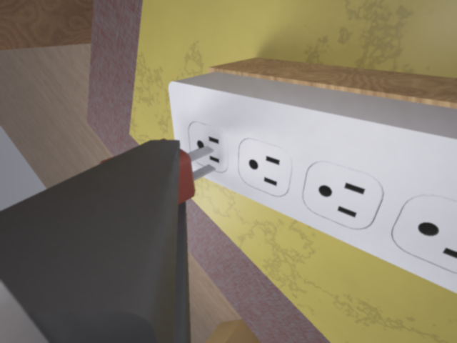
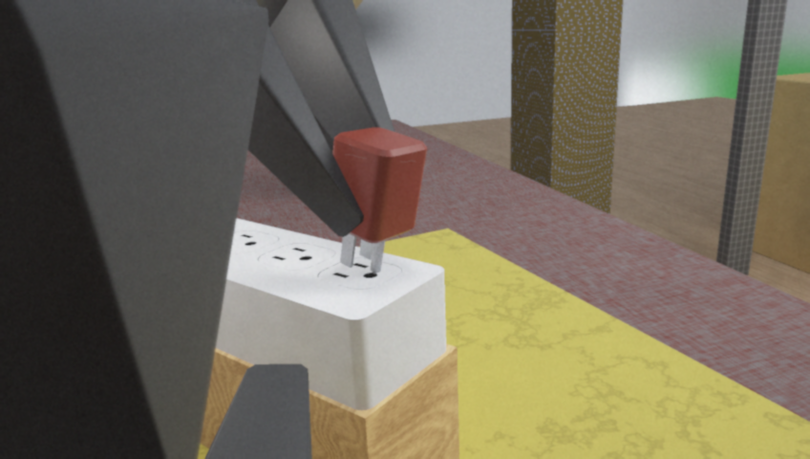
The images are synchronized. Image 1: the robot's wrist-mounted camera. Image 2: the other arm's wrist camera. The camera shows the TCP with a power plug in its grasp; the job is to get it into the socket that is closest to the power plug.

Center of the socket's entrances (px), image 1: x=207, y=147
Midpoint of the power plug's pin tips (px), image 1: x=206, y=154
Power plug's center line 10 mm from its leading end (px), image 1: x=193, y=160
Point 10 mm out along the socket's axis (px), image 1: x=195, y=153
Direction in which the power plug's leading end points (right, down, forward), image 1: [0.75, -0.40, 0.53]
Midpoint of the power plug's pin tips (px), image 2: x=364, y=265
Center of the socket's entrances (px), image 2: x=359, y=272
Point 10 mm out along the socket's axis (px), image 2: x=358, y=250
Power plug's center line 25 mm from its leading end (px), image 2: x=372, y=212
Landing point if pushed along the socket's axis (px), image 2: x=365, y=269
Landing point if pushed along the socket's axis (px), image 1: x=208, y=153
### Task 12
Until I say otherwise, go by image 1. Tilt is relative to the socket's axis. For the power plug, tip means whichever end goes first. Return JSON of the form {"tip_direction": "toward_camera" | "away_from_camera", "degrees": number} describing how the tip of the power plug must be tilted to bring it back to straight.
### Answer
{"tip_direction": "away_from_camera", "degrees": 11}
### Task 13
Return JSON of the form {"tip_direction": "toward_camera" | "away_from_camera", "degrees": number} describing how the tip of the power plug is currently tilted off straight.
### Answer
{"tip_direction": "toward_camera", "degrees": 11}
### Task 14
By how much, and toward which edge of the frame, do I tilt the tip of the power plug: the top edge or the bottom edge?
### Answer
4° toward the top edge
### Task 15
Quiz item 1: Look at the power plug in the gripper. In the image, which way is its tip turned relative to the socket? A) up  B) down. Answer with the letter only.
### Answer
B
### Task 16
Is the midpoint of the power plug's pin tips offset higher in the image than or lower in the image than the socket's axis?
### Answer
Lower
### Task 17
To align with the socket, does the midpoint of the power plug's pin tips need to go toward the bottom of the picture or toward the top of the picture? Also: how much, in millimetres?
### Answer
Up, 3.6 mm
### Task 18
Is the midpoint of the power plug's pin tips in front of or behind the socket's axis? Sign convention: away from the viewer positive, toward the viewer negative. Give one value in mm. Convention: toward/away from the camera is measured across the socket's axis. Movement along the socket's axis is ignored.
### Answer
2.0
